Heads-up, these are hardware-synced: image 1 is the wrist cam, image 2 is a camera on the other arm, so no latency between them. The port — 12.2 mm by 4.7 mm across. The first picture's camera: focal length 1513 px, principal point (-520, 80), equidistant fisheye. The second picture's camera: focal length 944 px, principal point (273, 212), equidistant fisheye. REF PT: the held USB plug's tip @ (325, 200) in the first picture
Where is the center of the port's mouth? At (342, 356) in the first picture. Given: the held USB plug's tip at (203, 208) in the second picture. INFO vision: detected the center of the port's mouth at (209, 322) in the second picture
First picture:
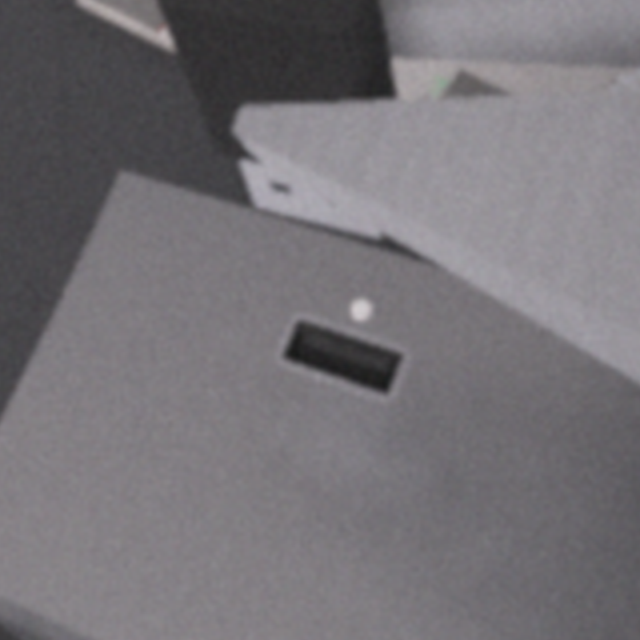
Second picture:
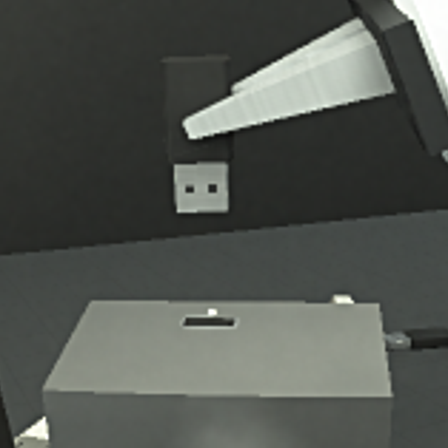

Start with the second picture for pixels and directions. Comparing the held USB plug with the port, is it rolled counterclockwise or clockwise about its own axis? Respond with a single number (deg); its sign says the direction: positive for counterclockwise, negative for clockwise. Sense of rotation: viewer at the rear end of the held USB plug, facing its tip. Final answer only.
+2

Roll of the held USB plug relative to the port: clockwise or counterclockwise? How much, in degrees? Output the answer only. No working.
2° counterclockwise

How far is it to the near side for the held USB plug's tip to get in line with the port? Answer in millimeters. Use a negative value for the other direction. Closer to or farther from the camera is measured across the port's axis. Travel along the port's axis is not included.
+4

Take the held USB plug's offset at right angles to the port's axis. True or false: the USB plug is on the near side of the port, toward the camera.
False

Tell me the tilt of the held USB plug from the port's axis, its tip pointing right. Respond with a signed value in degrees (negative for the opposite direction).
+1
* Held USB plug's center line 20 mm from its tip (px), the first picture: (294, 86)
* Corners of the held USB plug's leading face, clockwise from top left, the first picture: (270, 162), (396, 192), (381, 240), (254, 207)
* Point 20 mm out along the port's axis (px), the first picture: (327, 277)
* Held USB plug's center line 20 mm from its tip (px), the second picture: (198, 125)
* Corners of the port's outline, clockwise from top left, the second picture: (185, 317), (236, 318), (234, 326), (182, 326)
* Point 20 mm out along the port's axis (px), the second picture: (206, 243)
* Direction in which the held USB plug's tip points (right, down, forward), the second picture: [0.03, 0.94, 0.33]
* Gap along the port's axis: 27 mm
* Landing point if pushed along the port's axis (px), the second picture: (207, 315)
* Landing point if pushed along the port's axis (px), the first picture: (348, 318)
